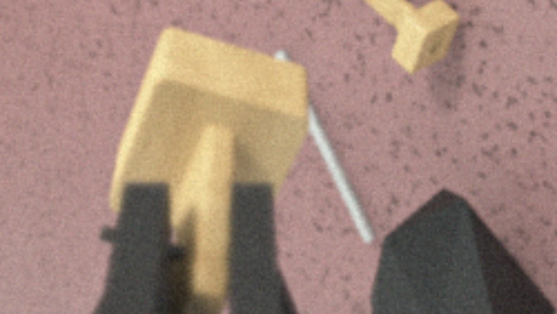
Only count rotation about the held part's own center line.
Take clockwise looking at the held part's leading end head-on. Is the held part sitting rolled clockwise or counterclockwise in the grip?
counterclockwise
